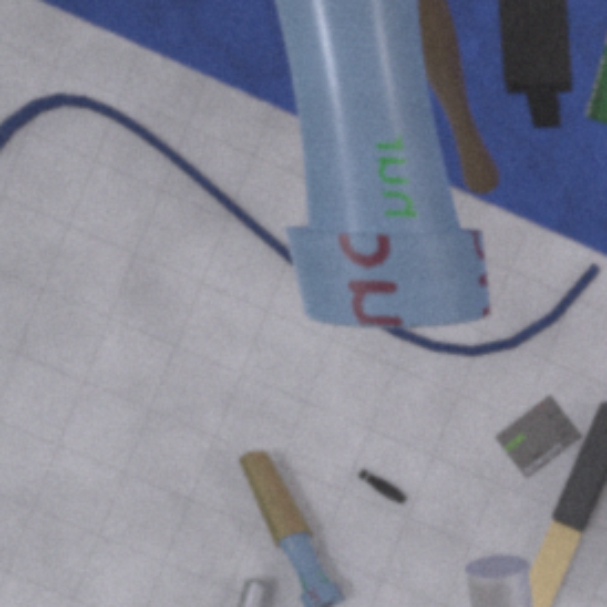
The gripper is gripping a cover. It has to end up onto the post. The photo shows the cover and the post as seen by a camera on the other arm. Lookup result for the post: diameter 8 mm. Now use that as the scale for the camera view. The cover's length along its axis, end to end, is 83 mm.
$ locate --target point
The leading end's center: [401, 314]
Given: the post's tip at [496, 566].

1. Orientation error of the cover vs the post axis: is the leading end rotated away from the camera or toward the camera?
away

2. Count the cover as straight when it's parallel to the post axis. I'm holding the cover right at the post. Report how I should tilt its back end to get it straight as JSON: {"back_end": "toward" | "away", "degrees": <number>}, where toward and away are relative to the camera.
{"back_end": "away", "degrees": 3}
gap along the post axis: 29.1 mm
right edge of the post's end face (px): [527, 562]
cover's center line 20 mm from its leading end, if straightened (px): [359, 86]
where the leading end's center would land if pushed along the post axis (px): [446, 560]

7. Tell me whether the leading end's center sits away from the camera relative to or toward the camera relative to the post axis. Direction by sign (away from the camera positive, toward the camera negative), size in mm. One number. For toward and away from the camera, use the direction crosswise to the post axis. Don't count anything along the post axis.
+4.1

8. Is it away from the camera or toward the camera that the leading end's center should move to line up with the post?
toward
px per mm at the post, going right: 7.9
